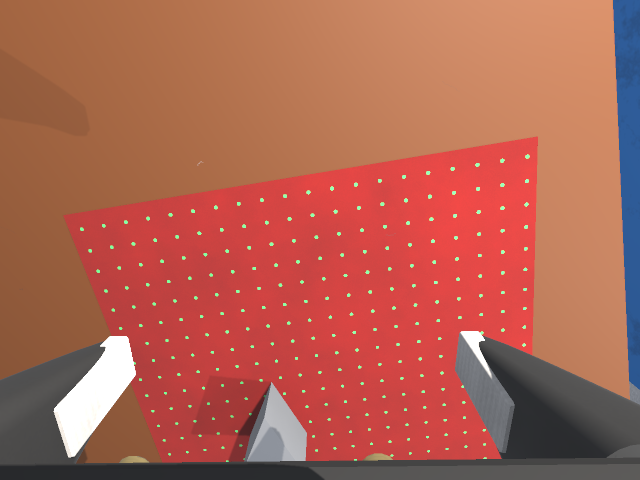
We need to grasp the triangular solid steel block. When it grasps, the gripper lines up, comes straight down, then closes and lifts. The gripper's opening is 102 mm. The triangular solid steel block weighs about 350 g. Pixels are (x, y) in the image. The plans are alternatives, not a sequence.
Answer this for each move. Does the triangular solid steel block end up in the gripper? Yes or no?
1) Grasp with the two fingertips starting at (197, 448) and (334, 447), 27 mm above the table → Yes
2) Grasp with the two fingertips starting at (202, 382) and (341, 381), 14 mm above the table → No
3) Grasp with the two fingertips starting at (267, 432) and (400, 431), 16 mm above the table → No
